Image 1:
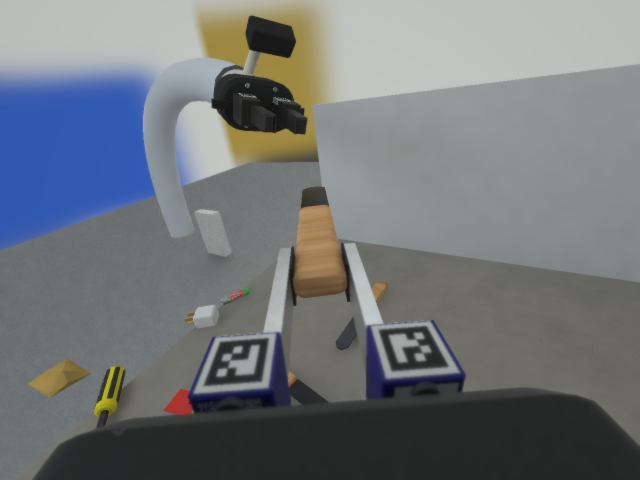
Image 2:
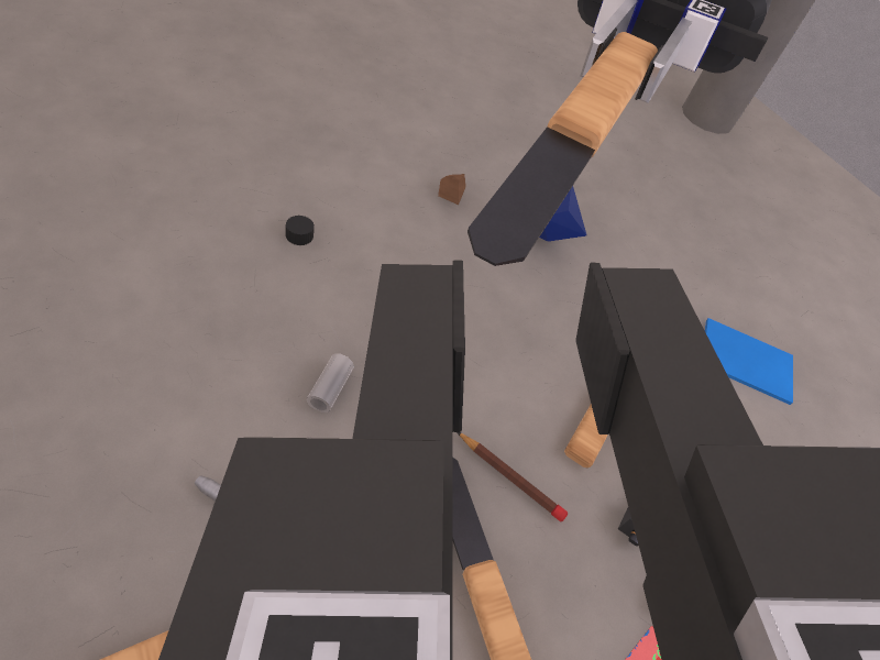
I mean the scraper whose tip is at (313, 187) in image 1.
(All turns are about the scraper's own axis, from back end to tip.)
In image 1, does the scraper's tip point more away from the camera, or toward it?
away
